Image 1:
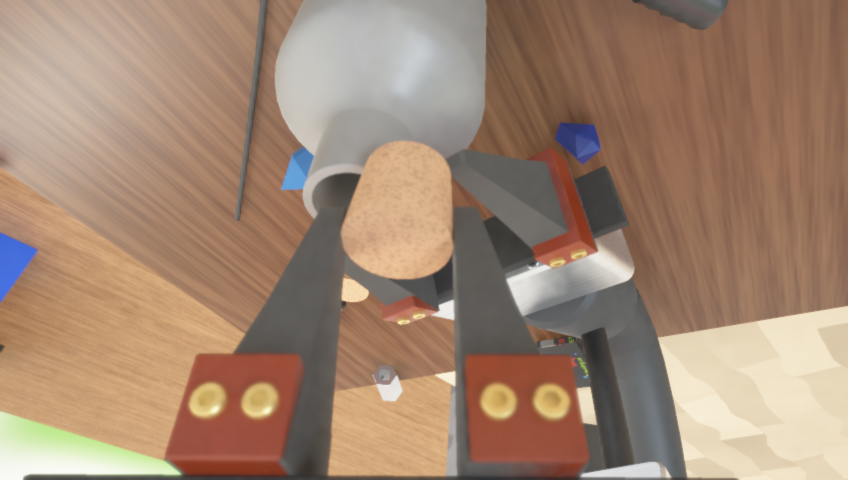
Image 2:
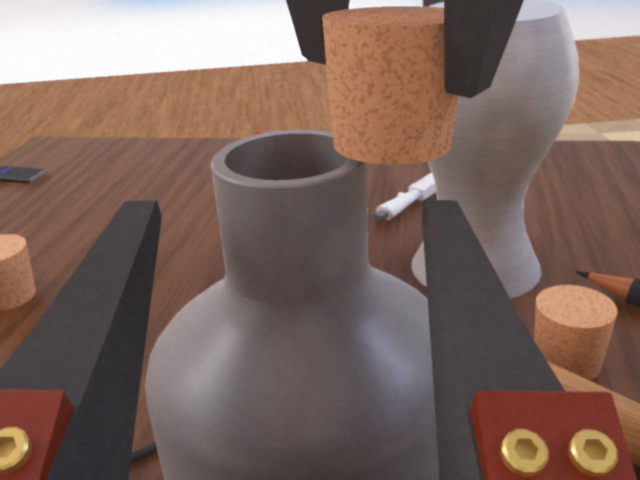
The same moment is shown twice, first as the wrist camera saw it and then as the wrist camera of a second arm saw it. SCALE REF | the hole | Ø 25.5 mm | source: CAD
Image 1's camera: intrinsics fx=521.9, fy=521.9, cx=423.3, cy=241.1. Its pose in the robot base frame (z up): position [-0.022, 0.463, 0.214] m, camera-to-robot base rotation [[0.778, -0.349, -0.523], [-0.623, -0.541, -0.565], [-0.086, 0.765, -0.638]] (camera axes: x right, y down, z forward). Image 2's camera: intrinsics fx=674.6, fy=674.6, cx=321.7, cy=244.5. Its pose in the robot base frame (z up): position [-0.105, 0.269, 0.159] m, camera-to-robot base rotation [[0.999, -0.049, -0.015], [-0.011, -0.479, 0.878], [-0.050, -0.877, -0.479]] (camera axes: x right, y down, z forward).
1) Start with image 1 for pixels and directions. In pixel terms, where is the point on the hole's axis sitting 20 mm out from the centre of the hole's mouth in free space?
(342, 259)
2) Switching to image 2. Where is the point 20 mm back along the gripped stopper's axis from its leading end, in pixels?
(394, 41)
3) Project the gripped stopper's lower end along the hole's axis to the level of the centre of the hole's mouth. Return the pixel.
(392, 148)
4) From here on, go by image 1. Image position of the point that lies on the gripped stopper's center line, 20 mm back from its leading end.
(399, 229)
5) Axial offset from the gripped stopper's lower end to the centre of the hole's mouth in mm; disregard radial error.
0.7 mm
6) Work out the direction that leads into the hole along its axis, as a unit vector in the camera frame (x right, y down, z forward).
[0.09, -0.76, 0.64]
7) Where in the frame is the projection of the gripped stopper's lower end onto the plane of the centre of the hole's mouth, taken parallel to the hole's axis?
(408, 174)
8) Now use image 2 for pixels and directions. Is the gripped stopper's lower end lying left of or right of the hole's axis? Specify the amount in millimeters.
Right, 20.6 mm
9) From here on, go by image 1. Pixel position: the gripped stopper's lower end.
(408, 176)
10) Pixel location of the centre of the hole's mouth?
(355, 205)
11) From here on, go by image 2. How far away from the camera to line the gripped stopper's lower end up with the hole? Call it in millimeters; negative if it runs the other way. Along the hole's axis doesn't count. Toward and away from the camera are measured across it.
-1.1
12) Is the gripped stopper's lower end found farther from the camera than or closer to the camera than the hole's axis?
Farther
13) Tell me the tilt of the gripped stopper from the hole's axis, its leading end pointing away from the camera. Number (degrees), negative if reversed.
-2
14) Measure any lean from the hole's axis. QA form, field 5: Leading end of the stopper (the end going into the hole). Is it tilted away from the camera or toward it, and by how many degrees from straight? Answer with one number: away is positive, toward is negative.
-2°
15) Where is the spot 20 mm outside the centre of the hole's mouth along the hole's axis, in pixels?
(280, 53)
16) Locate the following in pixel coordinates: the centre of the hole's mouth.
(288, 154)
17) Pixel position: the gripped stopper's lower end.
(392, 145)
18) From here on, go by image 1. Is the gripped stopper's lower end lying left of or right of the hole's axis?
Right
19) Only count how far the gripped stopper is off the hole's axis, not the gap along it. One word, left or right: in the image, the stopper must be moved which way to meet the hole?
left
